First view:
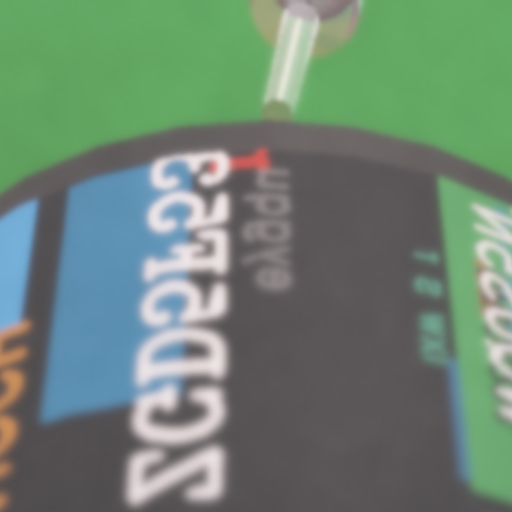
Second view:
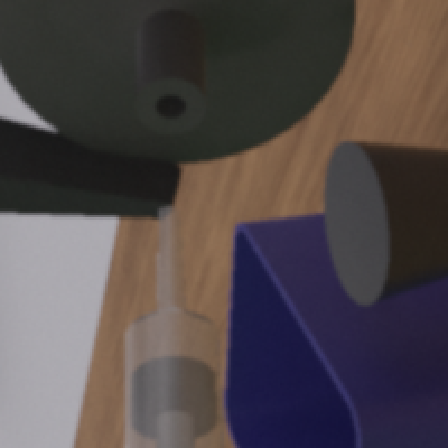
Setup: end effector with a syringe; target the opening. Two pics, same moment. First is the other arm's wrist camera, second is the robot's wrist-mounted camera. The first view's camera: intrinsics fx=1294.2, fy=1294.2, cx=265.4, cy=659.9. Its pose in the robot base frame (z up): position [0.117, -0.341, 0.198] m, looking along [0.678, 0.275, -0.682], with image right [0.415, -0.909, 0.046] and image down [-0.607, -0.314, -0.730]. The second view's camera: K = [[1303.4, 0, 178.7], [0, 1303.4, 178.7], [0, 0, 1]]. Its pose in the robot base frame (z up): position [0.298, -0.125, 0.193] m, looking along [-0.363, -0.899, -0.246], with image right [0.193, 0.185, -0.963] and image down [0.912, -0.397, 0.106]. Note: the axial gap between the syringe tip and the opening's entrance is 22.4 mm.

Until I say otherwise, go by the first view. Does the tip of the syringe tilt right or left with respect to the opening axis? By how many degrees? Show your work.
Tip at (277, 113)
10 mm back along its center line: (291, 57)
If it were straight, that would be at (277, 52)
The difference has a component of 14.6 px right
At about 9.75 px/mm, that's 14.6 / 9.75 = 1.5 mm
Its back end leans asin(1.5 / 10) = 9° that way, so its tip points left
So: 9° left
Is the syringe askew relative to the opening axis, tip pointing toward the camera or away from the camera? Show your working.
Tip at (277, 113)
10 mm back along its center line: (291, 57)
If it were straight, that would be at (277, 52)
The difference has a component of 4.0 px away from the camera
At about 9.05 px/mm, that's 4.0 / 9.05 = 0.4 mm
Its back end leans asin(0.4 / 10) = 2° that way, so its tip points toward the camera
So: toward
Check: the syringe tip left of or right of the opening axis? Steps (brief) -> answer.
Tip at (277, 113), opening at (265, 268)
Gap along the axis ≈ 22.4 mm
Pushed straight in, it lands at (278, 269)
Its miss has a component of 13.0 px right
Scale that way ≈ 11.22 px/mm
Offset = 13.0 / 11.22 = 1.2 mm
So: right
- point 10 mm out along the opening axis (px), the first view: (265, 195)
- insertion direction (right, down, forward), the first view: [0.00, 0.85, -0.53]
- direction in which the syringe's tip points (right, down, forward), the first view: [-0.15, 0.81, -0.56]
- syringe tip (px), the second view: (169, 213)
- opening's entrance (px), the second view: (170, 106)
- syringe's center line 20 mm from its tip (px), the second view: (172, 334)
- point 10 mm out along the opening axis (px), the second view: (170, 149)
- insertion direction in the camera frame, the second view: [0.00, -0.66, 0.75]
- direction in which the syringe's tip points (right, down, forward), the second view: [-0.02, -0.77, 0.64]
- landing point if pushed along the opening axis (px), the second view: (170, 112)
